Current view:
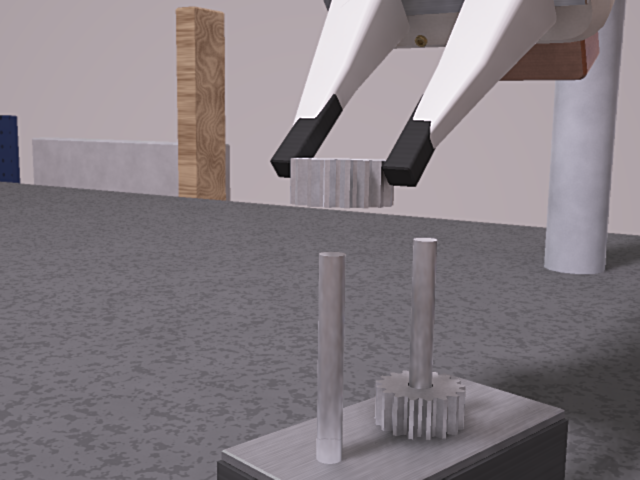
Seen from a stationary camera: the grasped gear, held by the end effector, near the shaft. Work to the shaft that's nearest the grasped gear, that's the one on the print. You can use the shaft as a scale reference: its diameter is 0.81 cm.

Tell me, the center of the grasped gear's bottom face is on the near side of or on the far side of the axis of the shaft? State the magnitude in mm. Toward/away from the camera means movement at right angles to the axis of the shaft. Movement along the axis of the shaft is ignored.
4.3 mm to the far side
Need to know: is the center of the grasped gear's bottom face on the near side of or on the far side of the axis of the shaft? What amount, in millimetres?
4.3 mm to the far side
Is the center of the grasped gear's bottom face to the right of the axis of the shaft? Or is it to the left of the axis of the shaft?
Right
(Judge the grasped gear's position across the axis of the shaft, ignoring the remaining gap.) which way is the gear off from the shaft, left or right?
right
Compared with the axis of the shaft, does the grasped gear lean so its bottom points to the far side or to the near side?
Near side
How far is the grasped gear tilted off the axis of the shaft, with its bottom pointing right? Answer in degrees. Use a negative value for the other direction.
0
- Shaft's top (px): [332, 254]
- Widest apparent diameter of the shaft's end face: 27 px
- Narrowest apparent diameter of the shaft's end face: 5 px
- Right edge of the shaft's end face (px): [345, 254]
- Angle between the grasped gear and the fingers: 46 degrees
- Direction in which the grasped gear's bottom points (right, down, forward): [-0.02, 0.99, 0.12]
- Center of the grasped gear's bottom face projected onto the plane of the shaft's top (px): [340, 251]
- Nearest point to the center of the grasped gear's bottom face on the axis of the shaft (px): [333, 205]
